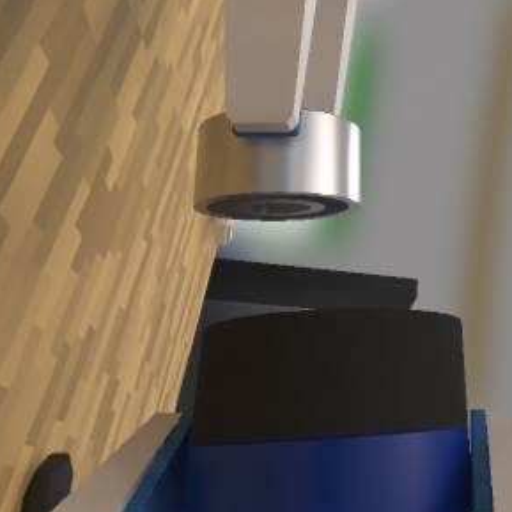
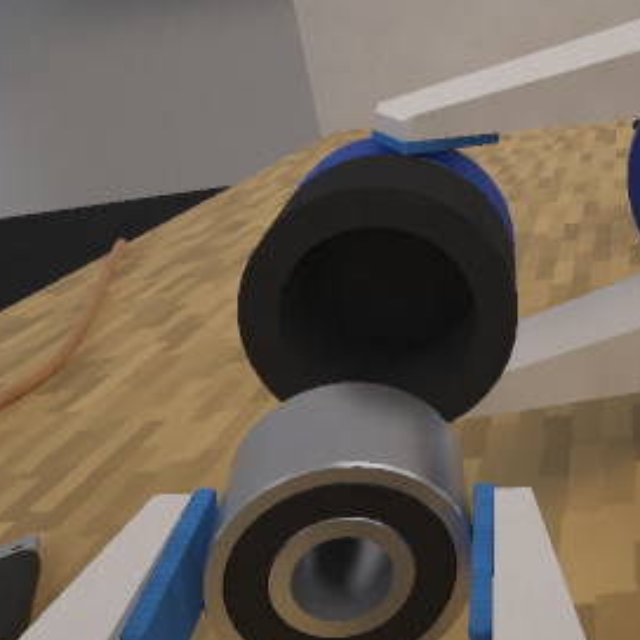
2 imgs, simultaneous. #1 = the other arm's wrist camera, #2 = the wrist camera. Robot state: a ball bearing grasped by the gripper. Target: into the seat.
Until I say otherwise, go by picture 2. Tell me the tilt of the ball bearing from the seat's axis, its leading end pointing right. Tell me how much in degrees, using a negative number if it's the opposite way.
-8

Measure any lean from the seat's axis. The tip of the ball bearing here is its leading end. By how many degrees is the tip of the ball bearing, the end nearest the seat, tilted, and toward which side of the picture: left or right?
8° to the left

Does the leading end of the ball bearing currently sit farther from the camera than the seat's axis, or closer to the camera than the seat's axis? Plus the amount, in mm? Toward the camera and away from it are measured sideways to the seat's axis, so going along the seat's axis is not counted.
11.3 mm farther
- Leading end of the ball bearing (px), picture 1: [280, 208]
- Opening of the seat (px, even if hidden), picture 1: [337, 329]
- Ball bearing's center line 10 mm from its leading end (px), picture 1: [281, 157]
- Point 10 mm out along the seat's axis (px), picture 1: [338, 271]
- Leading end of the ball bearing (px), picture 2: [348, 485]
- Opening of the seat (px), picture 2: [378, 318]
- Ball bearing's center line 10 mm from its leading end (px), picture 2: [344, 544]
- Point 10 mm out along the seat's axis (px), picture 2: [368, 353]
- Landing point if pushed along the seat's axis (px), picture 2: [374, 383]
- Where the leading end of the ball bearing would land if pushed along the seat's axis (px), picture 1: [271, 333]
